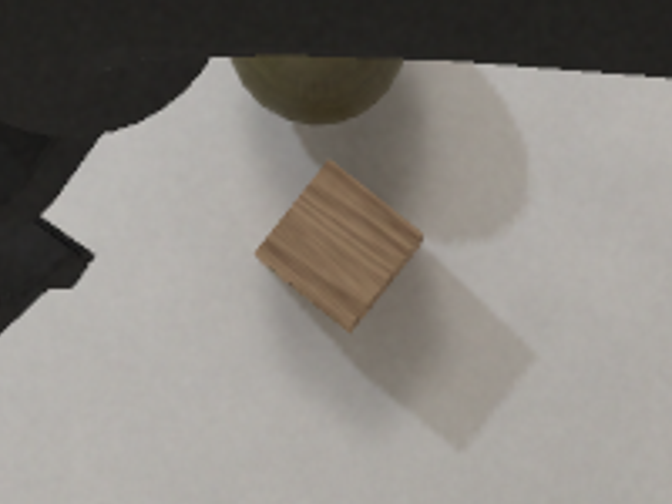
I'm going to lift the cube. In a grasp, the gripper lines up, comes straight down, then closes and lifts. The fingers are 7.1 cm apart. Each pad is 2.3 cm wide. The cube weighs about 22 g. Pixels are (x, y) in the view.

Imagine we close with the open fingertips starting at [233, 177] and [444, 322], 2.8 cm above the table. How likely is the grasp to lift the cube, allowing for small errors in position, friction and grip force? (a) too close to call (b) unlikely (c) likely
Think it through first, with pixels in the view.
Way in: clear.
The fingers overlap it by 0.6 cm from their tips.
Width at the pads: 3.4 cm
Once gripped, the pads press on it head-on.
Weight: about 22 g
Center of mass: [340, 248], 0.1 cm horizontally from the middle of where it's gripped
The pads can hold that.
Answer: c
